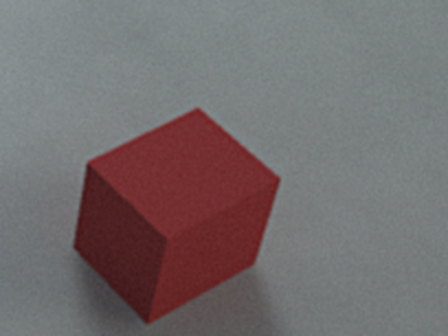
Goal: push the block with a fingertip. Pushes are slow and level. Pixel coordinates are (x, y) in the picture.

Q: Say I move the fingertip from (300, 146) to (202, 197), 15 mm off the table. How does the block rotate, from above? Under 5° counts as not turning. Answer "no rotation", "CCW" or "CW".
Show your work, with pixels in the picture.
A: In the picture, it goes mostly left.
The center of mass is at (173, 214).
The push's line passes through the center of mass.
Pushing left, through the center of mass, slides it with almost no turn.
Answer: no rotation
